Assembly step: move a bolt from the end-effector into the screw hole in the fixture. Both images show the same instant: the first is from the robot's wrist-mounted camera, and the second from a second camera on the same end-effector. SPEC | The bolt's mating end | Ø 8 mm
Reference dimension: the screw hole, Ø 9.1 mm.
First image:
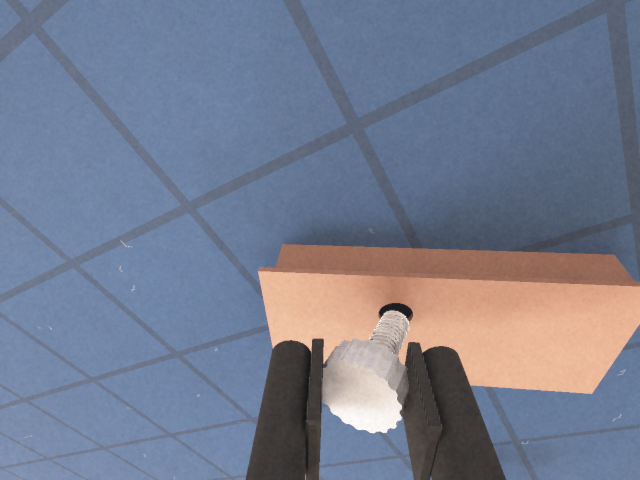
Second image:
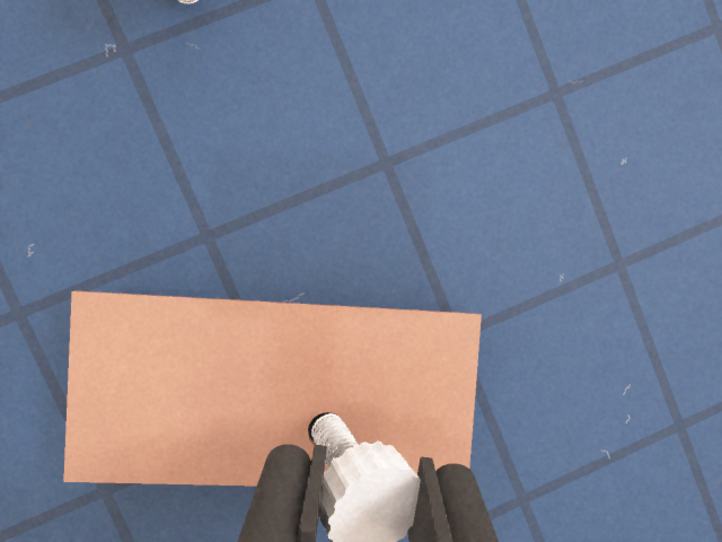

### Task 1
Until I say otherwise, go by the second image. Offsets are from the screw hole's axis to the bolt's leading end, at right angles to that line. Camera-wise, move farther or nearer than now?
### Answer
Farther
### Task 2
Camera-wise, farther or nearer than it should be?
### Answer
Nearer
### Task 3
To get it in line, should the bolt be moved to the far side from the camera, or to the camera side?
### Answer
To the far side from the camera, 1.3 mm.
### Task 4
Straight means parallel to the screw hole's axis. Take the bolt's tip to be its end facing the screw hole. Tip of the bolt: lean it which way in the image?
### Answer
Right
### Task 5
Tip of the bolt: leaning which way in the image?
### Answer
Left
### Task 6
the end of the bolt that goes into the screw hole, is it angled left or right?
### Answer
left
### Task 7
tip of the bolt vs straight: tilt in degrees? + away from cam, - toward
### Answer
-13°
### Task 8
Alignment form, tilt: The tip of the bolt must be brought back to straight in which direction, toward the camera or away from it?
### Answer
The tip must be brought back 13° away from the camera.
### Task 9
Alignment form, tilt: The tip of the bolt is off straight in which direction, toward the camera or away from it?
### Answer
The tip is off straight by 13° toward the camera.
